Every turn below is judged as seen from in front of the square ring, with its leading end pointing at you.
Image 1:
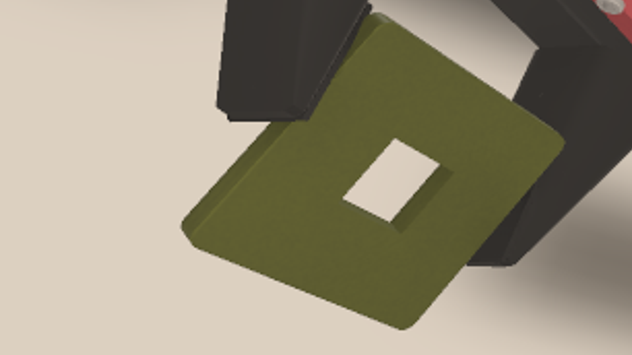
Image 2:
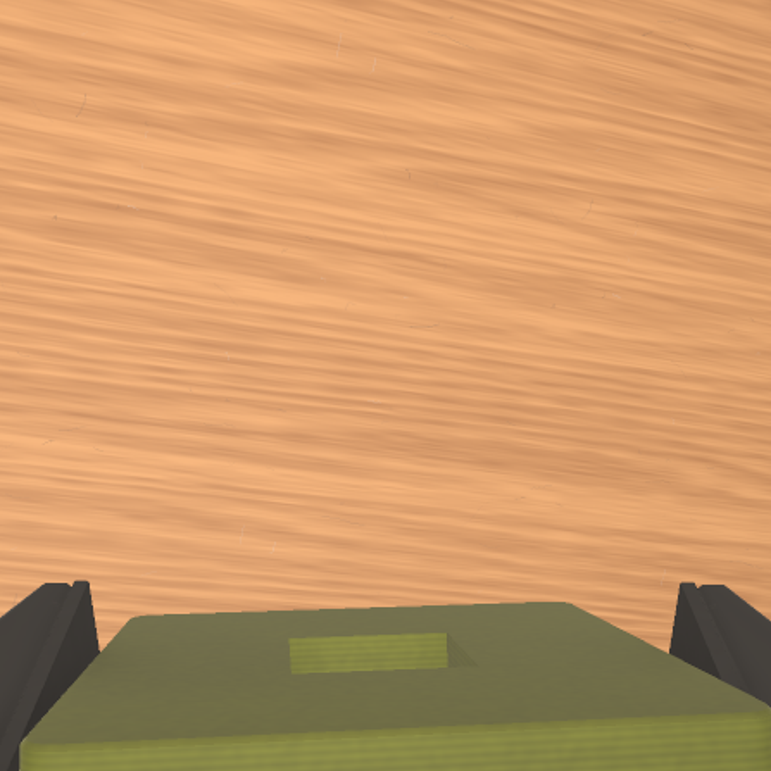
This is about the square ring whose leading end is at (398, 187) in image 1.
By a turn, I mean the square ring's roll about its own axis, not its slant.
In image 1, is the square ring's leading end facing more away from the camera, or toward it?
toward
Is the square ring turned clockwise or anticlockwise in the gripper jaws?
anticlockwise
